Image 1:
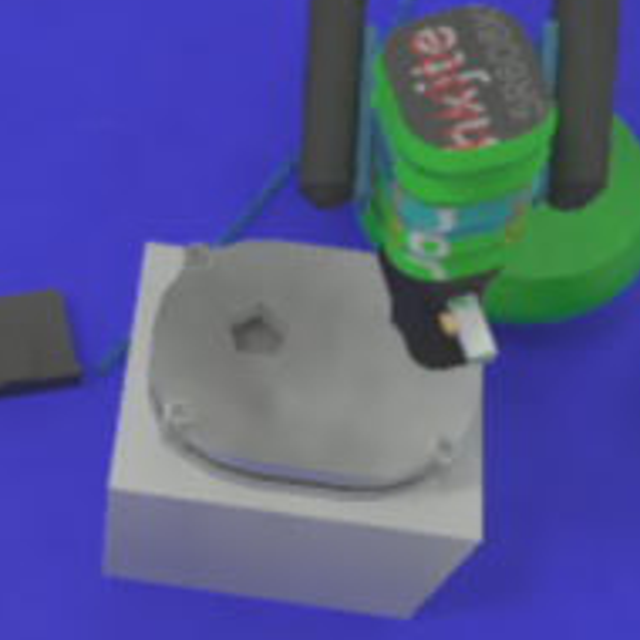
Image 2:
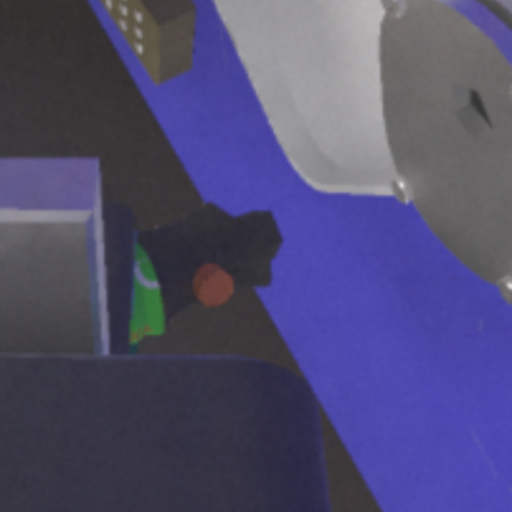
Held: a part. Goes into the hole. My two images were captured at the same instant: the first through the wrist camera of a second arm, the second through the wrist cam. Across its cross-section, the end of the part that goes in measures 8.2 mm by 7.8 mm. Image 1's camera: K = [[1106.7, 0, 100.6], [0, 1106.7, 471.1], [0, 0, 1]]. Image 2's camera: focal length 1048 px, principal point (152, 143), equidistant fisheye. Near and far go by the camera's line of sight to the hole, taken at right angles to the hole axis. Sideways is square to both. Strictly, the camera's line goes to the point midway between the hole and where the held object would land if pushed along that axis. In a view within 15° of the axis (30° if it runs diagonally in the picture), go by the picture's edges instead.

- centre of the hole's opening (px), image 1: (258, 330)
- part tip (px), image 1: (425, 323)
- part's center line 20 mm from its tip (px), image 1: (441, 222)
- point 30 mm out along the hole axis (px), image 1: (295, 205)
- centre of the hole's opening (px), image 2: (470, 112)
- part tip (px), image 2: (269, 231)
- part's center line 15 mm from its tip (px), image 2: (182, 262)
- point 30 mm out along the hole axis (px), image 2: (295, 208)
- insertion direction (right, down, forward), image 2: [0.87, -0.43, 0.23]
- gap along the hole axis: 28 mm
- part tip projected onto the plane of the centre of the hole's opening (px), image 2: (414, 151)
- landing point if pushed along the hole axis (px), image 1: (369, 425)
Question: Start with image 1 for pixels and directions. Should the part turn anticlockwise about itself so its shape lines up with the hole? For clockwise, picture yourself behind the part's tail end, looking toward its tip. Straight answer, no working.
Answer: no
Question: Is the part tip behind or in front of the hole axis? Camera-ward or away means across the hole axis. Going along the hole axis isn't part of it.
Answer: in front
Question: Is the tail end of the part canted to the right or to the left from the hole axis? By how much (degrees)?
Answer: 11° left
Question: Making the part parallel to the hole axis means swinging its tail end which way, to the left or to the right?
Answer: right
